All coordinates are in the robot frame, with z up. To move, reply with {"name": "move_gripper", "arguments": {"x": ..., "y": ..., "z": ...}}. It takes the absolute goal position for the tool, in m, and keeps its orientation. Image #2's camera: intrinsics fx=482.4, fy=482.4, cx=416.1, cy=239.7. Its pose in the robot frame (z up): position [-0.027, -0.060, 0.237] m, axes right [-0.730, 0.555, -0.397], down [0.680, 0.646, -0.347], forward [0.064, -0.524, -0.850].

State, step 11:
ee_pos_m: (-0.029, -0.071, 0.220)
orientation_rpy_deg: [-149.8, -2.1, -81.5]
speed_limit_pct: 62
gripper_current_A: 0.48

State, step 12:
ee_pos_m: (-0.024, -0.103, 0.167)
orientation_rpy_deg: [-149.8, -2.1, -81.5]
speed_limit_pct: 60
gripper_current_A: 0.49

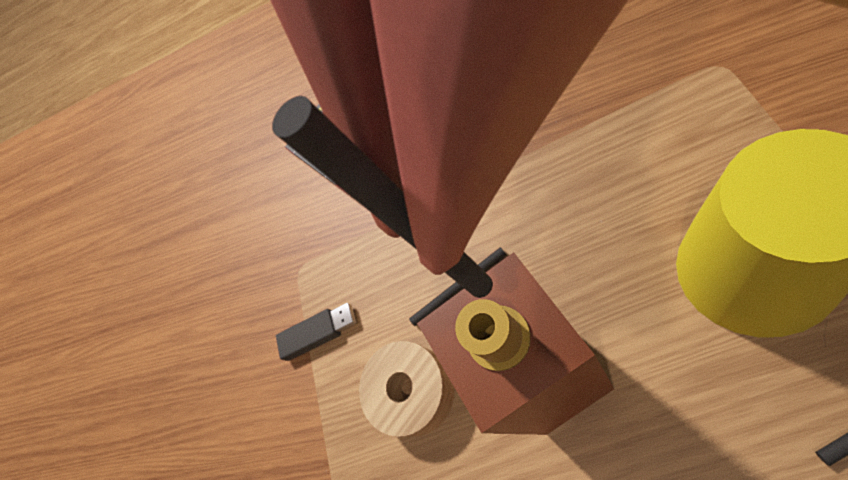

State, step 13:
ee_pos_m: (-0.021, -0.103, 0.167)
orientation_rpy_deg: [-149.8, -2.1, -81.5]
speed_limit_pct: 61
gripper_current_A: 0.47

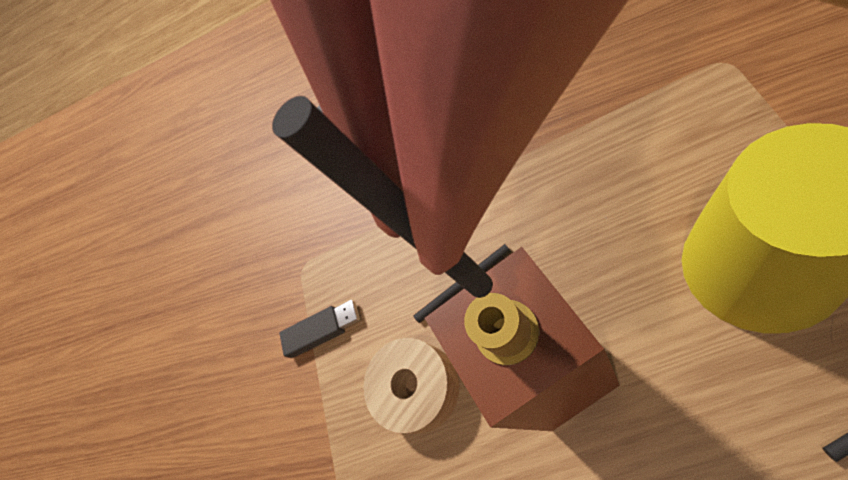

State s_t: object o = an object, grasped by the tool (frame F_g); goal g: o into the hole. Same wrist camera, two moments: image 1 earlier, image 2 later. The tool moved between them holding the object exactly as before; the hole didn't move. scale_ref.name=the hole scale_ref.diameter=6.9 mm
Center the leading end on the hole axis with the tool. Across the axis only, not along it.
{"name": "move_gripper", "arguments": {"x": -0.017, "y": -0.102, "z": 0.167}}
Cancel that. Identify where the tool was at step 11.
(-0.029, -0.071, 0.220)
